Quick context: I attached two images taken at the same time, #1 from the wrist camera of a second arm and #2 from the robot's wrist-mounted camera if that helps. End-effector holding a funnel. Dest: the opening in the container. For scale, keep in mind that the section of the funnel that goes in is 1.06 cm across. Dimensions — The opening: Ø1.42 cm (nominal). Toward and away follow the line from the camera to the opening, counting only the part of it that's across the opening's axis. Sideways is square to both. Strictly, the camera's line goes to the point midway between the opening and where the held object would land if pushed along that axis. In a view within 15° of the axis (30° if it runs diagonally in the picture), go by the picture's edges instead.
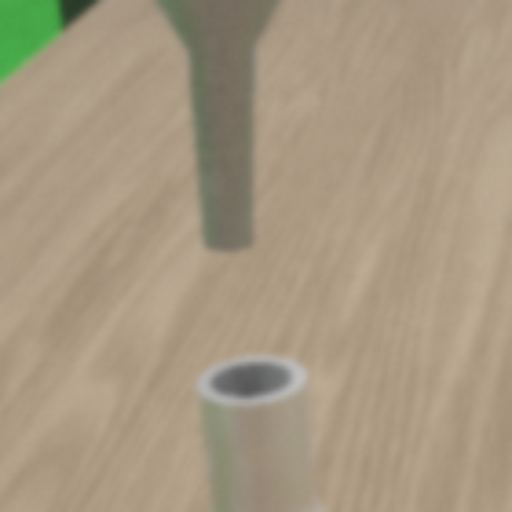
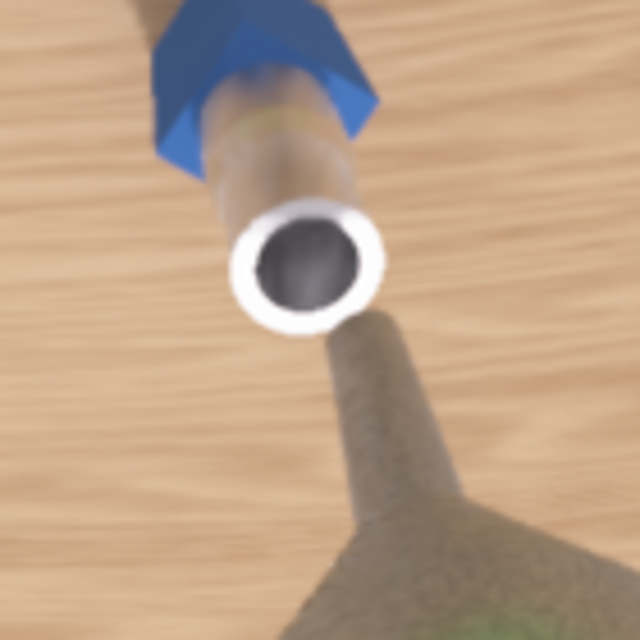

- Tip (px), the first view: (228, 242)
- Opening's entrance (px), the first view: (251, 379)
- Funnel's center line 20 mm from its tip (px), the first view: (223, 119)
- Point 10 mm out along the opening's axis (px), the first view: (246, 324)
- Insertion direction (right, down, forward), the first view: [0.09, 0.83, 0.56]
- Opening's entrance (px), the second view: (307, 267)
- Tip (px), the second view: (363, 340)
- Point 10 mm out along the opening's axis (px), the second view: (318, 305)
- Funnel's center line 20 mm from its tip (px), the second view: (395, 457)
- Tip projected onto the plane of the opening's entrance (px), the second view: (332, 247)
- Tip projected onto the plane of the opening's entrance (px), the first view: (241, 371)
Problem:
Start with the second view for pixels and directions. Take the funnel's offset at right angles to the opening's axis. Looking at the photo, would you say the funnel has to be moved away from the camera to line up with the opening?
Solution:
Yes
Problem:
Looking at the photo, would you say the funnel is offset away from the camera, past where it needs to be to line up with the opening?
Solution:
No
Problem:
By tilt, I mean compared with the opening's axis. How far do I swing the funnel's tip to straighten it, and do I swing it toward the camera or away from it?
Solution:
3°, away from the camera
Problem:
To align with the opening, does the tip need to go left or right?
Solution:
Left
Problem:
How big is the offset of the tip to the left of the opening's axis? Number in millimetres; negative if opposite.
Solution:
-3.7
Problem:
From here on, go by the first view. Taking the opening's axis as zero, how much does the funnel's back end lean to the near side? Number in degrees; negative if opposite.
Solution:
1
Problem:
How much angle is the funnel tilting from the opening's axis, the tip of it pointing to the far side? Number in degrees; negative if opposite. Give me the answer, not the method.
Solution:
1
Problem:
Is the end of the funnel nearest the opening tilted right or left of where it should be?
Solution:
left
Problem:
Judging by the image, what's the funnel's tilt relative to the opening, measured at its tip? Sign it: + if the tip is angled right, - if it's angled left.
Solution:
-3°
